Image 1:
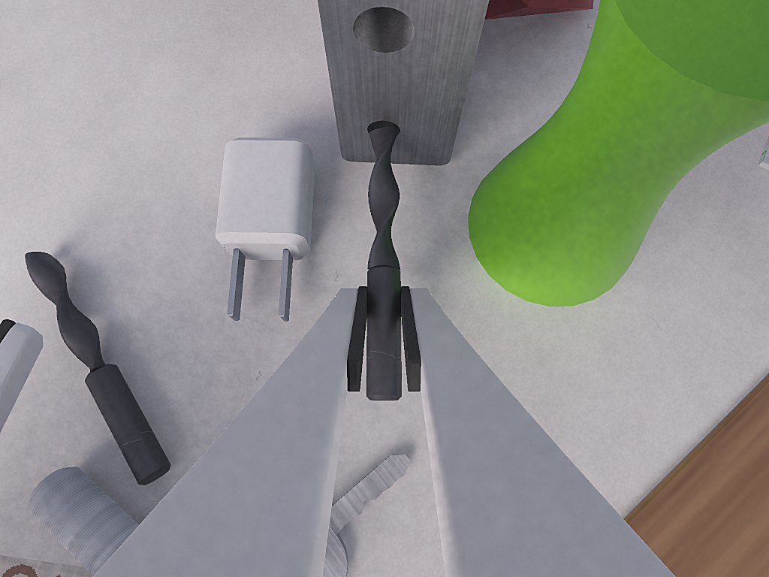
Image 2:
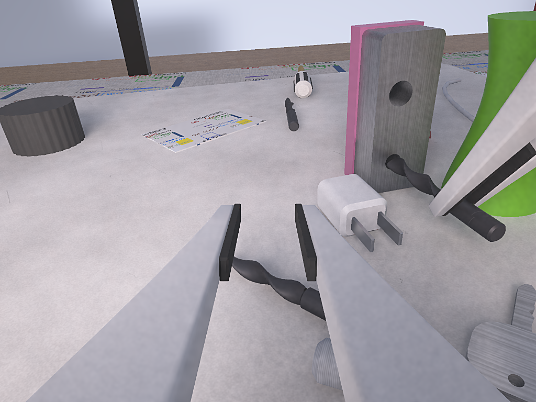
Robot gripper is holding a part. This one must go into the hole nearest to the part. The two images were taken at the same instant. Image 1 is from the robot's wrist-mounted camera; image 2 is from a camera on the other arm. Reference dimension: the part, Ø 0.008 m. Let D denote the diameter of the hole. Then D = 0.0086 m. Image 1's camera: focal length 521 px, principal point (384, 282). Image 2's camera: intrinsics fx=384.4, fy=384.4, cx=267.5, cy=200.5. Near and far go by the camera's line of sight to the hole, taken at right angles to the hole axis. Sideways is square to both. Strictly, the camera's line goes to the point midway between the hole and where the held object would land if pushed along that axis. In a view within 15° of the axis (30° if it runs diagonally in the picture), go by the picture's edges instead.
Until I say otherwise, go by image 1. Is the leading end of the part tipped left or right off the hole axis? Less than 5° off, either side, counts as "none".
none
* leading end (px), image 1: (384, 131)
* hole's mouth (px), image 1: (383, 130)
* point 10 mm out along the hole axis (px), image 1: (381, 164)
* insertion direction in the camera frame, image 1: [0.05, -0.96, 0.28]
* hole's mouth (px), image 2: (393, 161)
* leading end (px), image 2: (393, 162)
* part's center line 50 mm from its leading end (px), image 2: (462, 209)
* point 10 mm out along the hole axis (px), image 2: (403, 169)
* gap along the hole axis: 0.3 mm
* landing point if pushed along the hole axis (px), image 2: (393, 161)
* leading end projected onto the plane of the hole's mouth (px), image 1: (384, 130)
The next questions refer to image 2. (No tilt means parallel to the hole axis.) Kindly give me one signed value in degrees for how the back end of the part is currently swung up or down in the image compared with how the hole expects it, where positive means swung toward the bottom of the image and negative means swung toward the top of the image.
-2°
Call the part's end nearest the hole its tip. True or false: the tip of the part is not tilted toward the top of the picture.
True
